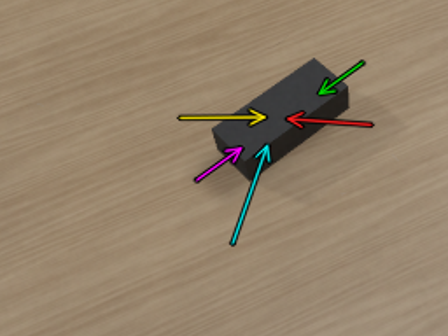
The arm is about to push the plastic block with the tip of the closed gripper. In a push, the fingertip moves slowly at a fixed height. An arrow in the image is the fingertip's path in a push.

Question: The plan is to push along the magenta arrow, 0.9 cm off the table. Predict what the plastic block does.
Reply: It slides along with almost no turn.
